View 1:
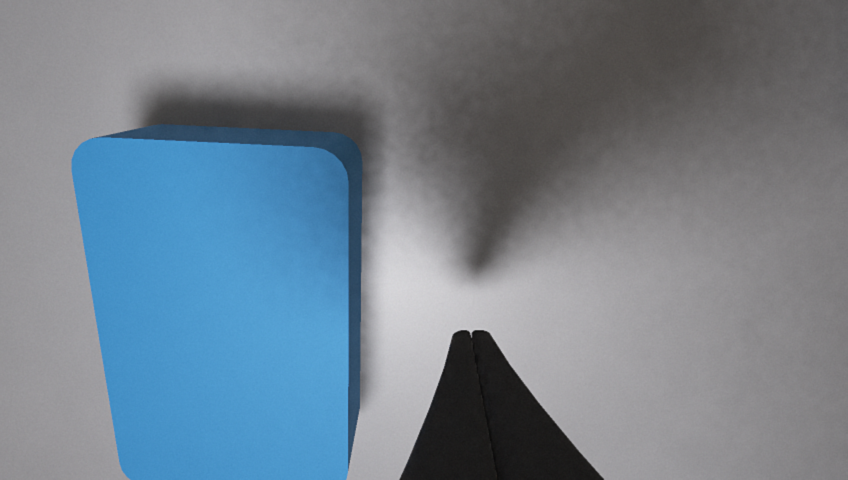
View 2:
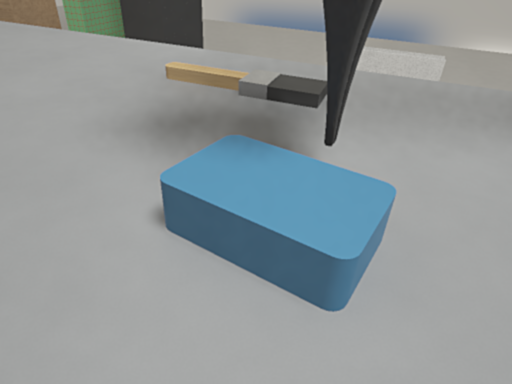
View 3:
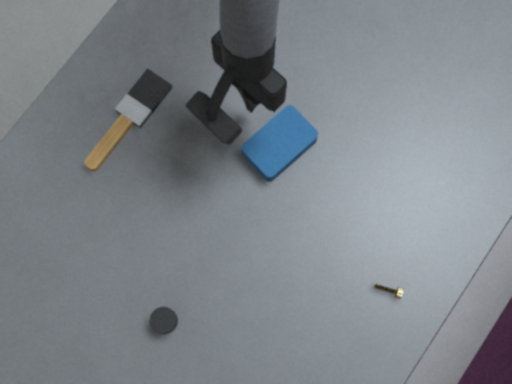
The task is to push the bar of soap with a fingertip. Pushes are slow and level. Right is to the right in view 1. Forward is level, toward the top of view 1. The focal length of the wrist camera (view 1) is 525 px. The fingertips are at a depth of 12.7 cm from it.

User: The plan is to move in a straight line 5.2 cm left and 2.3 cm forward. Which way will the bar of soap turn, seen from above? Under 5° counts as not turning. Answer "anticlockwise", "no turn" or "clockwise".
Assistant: anticlockwise

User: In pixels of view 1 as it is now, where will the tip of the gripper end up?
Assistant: (243, 245)

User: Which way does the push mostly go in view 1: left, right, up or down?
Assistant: left

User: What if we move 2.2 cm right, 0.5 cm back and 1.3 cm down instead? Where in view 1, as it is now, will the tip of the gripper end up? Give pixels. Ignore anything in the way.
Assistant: (549, 329)

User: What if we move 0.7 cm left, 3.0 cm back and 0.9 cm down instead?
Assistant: (439, 418)

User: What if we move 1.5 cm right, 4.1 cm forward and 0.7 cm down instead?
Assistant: (537, 164)

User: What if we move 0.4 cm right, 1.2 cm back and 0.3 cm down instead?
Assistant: (485, 371)

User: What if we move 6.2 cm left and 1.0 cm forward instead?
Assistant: (210, 298)
